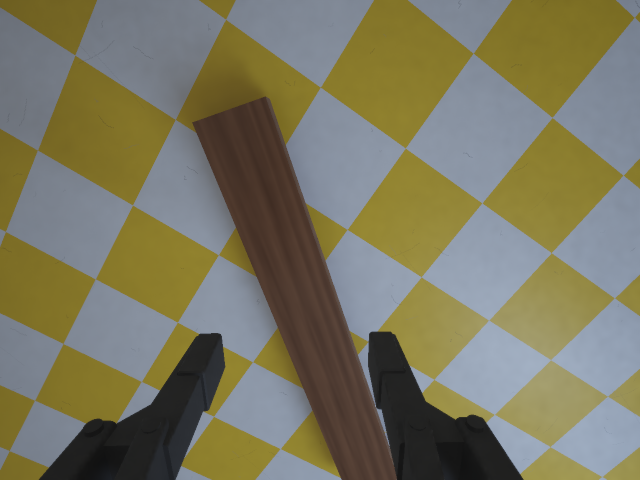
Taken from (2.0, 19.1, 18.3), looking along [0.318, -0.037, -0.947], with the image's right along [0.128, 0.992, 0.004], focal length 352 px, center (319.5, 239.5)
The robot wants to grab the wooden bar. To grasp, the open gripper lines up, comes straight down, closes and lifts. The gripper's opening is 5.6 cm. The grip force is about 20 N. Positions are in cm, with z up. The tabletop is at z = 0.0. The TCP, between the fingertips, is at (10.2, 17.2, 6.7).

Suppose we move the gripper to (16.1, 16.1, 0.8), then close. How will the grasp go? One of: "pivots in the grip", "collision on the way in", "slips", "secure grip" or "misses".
collision on the way in

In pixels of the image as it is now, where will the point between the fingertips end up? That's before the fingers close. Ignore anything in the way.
(298, 373)

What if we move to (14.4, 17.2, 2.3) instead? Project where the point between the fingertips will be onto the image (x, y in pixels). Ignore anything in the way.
(312, 365)

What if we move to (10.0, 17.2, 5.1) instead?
(297, 322)

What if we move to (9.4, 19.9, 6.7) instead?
(363, 323)

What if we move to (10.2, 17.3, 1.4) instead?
(304, 288)

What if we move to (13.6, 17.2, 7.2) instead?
(307, 429)

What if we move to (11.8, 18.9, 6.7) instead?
(345, 377)

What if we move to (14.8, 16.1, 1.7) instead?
(294, 366)
